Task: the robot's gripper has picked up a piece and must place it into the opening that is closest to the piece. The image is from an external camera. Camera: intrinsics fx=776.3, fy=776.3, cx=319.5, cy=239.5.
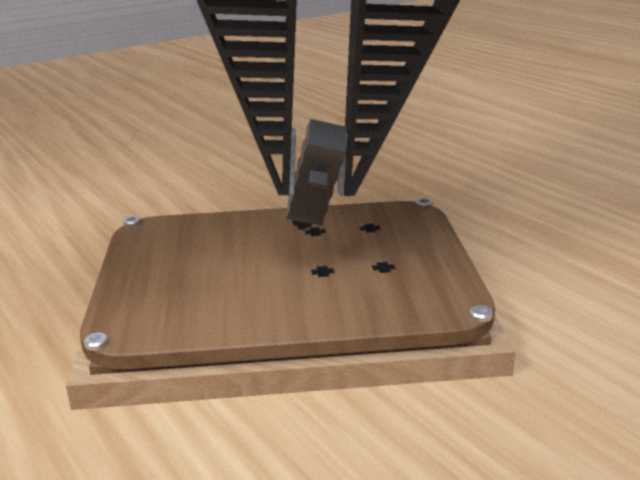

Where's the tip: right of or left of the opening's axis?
left
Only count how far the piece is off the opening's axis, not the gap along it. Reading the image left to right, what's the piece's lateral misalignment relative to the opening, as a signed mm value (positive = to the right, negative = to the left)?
-5.6 mm
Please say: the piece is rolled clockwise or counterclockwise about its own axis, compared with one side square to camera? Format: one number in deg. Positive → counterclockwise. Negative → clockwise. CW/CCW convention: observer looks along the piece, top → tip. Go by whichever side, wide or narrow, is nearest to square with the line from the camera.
+7
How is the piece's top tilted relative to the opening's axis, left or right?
right
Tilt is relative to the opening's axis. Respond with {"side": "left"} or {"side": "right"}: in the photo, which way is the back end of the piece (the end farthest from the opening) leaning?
{"side": "right"}
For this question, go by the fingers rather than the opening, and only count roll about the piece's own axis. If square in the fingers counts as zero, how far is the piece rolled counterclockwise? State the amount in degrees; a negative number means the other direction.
-7
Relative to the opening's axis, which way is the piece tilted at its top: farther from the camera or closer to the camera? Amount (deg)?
22 deg closer
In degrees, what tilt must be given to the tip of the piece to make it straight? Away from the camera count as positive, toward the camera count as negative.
-22°
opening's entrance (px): x=322, y=271
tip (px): x=301, y=224
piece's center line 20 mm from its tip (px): x=316, y=172
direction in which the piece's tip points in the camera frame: [-0.22, 0.66, 0.72]
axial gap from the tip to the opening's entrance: 14.6 mm
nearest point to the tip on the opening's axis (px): x=321, y=224
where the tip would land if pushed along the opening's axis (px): x=303, y=271
